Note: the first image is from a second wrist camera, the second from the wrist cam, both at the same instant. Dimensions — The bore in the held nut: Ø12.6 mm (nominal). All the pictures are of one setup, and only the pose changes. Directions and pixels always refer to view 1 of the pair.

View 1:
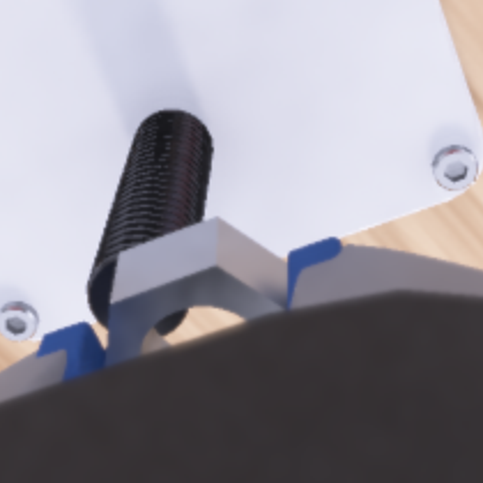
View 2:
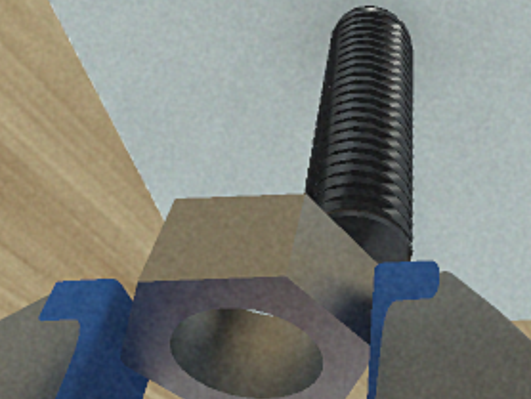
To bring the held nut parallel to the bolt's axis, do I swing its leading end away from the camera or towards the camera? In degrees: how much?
Away, 0.5°
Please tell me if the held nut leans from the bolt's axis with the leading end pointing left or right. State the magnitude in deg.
Left, 2.5°
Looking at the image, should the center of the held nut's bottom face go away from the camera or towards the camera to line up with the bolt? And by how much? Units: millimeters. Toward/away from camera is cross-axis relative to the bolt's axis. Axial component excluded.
Away, 2.8 mm
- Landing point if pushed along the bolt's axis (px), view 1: (207, 289)
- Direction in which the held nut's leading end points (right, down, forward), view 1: [-0.03, -0.48, 0.88]

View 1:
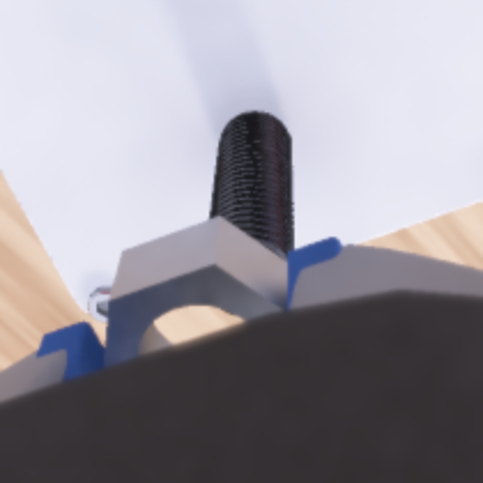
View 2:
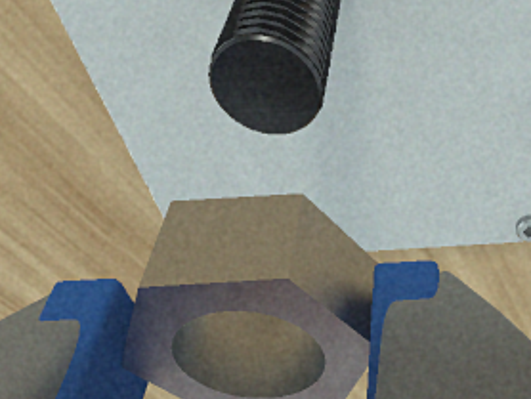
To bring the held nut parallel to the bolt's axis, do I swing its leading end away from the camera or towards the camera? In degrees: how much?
0.0°
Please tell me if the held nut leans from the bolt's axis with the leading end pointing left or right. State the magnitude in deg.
0.0°
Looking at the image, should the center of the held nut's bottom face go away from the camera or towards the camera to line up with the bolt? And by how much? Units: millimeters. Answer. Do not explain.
Away, 7.4 mm
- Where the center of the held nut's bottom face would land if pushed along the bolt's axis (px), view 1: (216, 225)
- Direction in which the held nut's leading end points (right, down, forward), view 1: [0.01, -0.47, 0.88]

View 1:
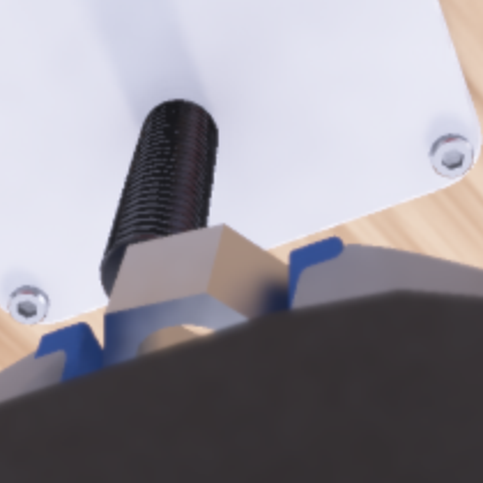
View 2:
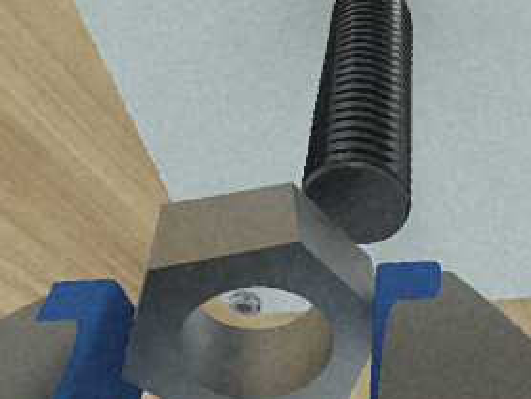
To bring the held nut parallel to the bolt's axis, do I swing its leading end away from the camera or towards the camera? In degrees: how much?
Away, 14.7°
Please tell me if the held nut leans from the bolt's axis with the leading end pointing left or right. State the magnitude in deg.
Right, 5.0°
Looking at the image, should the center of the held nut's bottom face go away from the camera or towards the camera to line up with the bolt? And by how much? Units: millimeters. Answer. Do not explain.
Away, 4.8 mm
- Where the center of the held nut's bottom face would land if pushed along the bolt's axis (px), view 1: (219, 254)
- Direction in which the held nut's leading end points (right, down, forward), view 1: [0.14, -0.66, 0.74]

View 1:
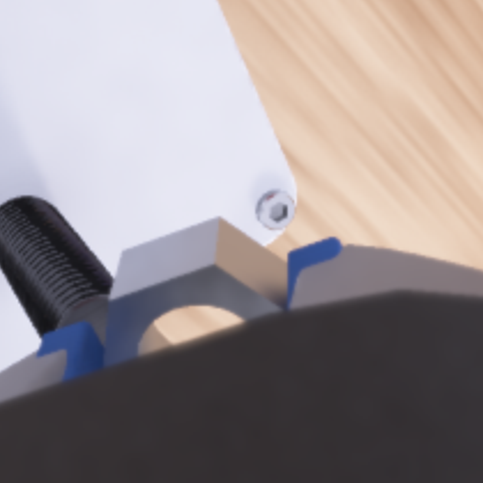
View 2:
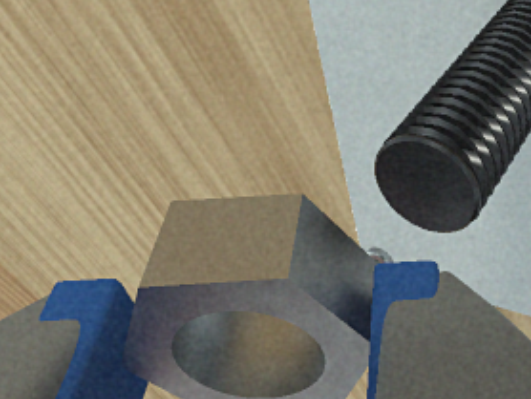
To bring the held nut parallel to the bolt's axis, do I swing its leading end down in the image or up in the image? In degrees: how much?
Down, 8.9°
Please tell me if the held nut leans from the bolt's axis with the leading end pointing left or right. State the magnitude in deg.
Right, 24.1°
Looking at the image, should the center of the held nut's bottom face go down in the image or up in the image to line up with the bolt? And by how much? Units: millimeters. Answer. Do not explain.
Down, 8.1 mm
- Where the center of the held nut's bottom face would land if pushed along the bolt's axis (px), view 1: (169, 267)
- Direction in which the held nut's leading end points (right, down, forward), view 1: [0.01, -0.47, 0.88]

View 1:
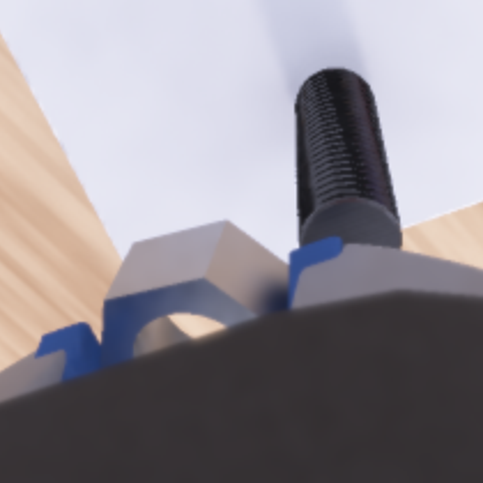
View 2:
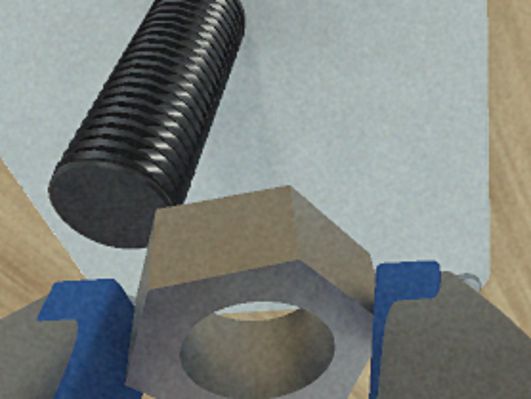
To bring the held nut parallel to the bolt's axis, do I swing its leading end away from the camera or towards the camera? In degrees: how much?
Away, 6.7°
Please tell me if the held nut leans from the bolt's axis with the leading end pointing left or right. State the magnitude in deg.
Right, 10.3°
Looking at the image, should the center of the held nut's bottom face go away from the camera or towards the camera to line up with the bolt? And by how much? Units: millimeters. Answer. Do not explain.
Towards, 2.6 mm
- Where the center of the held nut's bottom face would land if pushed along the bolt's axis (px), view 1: (220, 266)
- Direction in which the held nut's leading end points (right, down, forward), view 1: [0.19, -0.56, 0.81]

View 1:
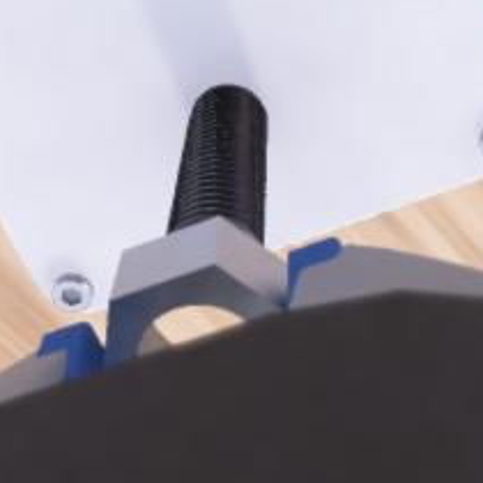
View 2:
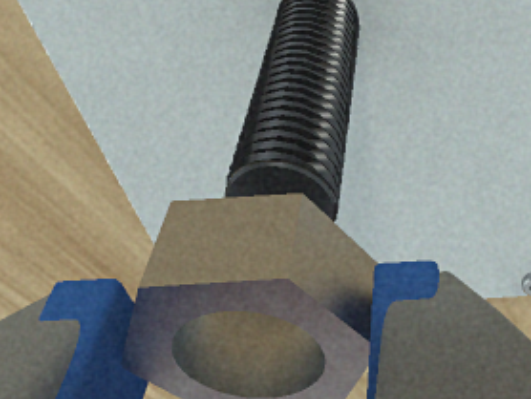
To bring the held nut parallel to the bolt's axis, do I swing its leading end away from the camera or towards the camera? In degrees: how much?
0.0°
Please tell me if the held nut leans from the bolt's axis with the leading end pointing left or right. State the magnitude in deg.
0.0°
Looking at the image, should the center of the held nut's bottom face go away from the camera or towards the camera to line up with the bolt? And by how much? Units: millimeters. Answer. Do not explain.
0.0 mm
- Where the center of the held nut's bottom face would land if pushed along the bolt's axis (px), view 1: (212, 261)
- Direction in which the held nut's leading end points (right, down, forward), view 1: [0.01, -0.47, 0.88]
